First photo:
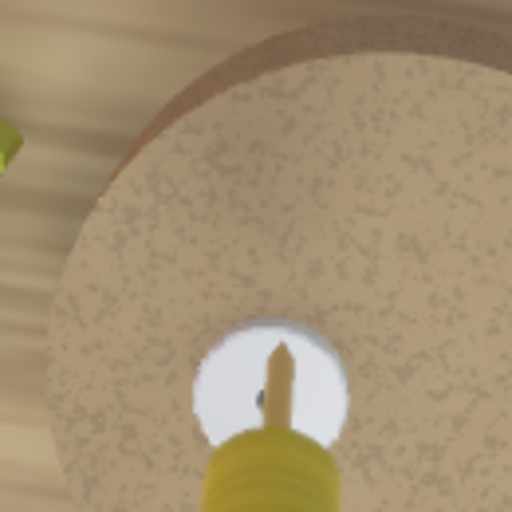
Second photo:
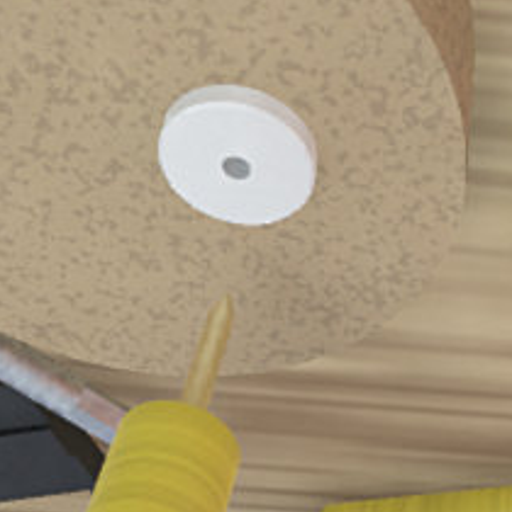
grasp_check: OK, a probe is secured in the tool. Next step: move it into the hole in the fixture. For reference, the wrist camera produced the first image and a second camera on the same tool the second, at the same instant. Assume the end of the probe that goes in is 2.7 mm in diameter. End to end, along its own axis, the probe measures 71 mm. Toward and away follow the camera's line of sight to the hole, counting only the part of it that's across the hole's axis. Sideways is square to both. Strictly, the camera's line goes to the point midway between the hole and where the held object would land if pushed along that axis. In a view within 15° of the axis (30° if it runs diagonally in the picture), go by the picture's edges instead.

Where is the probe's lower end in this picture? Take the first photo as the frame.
(282, 342)

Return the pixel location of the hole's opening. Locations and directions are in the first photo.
(270, 401)

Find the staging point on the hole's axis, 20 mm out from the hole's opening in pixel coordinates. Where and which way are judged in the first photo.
(255, 481)

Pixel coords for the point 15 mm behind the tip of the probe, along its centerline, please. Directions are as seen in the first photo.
(276, 423)

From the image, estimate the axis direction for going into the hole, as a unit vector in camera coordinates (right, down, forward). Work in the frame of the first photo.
[0.02, -0.45, 0.89]

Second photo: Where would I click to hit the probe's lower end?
(228, 294)

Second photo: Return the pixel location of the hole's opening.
(236, 168)

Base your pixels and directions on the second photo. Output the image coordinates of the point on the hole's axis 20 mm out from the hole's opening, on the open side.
(210, 302)

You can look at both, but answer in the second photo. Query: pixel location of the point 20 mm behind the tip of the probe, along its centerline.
(189, 413)

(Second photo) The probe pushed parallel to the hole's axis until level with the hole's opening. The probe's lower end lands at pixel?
(239, 238)

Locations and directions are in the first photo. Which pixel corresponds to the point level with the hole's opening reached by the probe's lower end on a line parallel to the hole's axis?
(287, 312)

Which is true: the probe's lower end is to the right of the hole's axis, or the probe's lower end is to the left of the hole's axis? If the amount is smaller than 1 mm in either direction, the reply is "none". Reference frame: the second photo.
Right

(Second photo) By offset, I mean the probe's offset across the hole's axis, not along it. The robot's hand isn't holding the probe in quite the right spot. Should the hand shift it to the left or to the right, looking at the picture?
It should shift it to the left.

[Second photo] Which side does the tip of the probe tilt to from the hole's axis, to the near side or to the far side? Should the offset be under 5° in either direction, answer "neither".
Far side

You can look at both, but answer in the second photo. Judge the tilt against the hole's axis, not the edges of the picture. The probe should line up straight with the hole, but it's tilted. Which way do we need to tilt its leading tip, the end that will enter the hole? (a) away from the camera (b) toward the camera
b

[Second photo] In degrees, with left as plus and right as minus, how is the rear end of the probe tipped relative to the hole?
+4°

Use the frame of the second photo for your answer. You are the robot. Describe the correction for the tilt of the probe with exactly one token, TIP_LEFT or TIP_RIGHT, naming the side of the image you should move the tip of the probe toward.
TIP_LEFT

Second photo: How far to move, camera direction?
9.7 mm toward the camera.

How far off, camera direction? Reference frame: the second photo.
9.7 mm too far from the camera.

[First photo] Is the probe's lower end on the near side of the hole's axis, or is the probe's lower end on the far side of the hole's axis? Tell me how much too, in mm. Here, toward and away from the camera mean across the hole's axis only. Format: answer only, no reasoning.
9.9 mm to the near side
